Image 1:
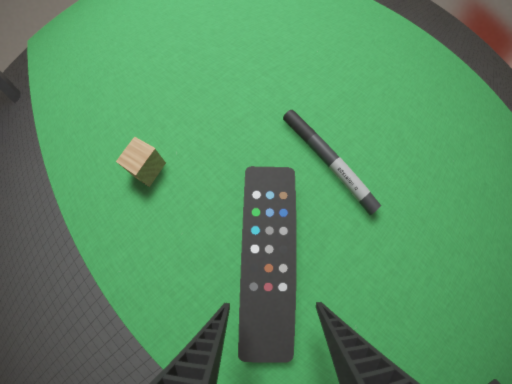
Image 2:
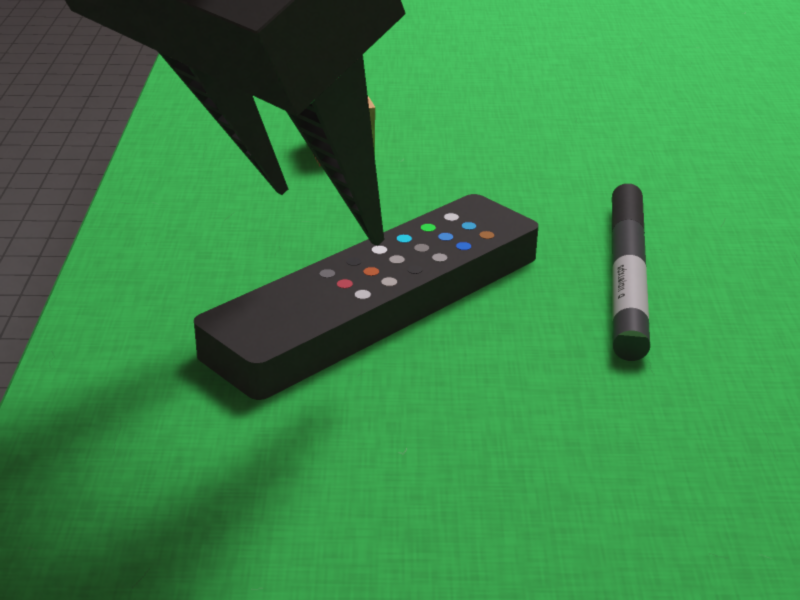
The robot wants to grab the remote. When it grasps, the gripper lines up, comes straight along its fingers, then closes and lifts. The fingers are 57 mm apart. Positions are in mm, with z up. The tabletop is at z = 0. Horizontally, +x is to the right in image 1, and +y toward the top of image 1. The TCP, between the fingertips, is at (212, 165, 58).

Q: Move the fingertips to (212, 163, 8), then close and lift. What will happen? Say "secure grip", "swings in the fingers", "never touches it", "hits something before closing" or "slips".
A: secure grip

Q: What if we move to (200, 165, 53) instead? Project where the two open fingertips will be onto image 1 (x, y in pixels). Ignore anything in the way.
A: (213, 303) and (297, 304)
